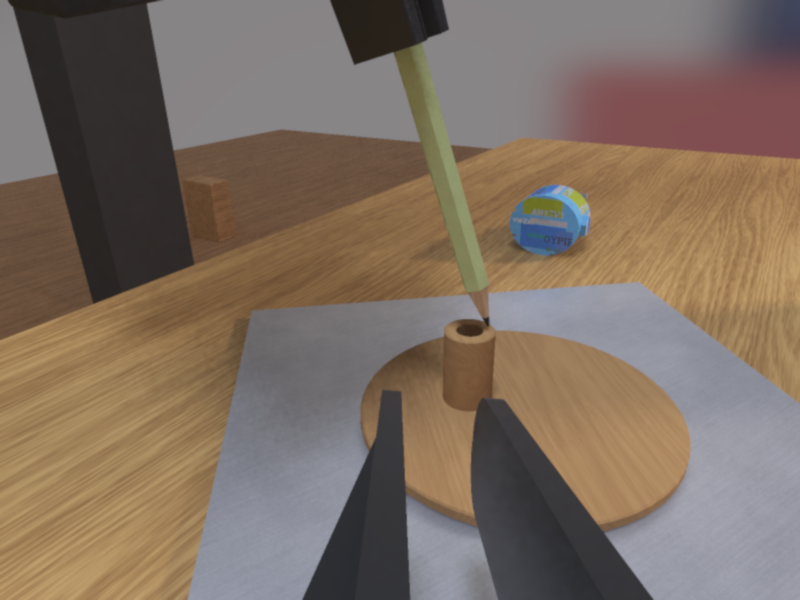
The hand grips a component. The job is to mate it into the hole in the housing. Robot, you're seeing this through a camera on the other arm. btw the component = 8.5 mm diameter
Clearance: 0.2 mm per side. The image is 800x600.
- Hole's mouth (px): (469, 329)
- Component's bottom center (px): (488, 325)
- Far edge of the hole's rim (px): (470, 323)
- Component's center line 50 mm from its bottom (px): (447, 184)
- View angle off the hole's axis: 62 degrees
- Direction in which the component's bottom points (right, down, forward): [0.31, 0.85, 0.42]
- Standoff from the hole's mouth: 1.7 mm
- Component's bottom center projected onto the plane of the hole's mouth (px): (487, 330)
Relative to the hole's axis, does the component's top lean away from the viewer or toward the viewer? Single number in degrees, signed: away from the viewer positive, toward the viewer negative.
-4
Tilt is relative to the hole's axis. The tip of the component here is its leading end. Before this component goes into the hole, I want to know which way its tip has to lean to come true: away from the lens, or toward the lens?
Toward the lens
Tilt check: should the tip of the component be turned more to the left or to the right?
left
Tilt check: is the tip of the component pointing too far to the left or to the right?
right
